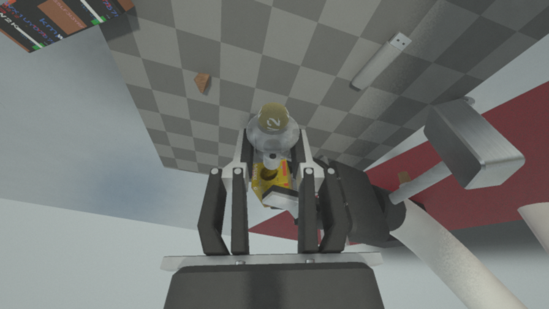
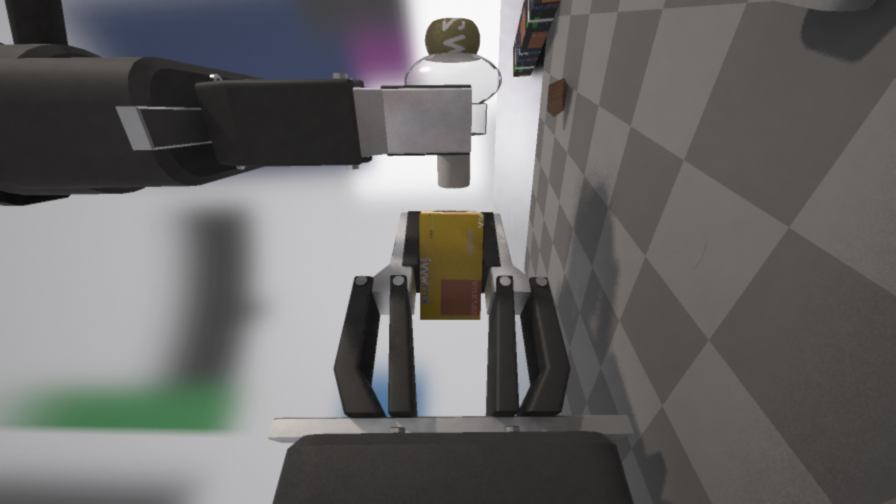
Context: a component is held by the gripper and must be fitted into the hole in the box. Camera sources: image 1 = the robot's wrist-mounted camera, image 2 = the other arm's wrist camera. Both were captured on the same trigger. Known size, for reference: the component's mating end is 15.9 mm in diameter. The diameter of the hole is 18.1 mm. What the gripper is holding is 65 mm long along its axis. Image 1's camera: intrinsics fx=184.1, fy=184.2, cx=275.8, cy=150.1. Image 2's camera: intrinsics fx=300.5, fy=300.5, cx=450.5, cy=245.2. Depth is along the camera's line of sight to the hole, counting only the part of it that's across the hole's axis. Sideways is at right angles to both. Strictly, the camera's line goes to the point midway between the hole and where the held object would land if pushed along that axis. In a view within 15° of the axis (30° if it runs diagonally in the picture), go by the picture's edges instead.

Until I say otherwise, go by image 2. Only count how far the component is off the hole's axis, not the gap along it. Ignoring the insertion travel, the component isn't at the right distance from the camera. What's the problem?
It's too close to the camera.

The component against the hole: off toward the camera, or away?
toward the camera

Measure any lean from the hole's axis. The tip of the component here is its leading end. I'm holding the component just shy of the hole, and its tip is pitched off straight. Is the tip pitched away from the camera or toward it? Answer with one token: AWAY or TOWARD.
AWAY

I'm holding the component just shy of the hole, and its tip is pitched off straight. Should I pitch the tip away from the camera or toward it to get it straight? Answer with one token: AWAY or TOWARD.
TOWARD
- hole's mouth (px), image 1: (268, 172)
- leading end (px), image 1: (271, 163)
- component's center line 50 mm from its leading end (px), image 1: (273, 125)
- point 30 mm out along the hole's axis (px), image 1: (260, 154)
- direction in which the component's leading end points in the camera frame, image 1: [-0.04, 0.62, 0.78]
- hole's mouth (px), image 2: (450, 211)
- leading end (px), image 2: (453, 185)
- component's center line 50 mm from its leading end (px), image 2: (452, 67)
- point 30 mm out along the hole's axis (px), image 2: (451, 151)
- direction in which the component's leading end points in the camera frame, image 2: [0.01, 0.92, 0.40]
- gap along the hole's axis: 13.1 mm
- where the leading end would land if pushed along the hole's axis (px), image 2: (453, 212)
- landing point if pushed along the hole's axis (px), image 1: (274, 170)

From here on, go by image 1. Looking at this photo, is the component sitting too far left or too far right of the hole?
It's sitting too far right.

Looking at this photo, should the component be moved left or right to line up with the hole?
It should be moved left.
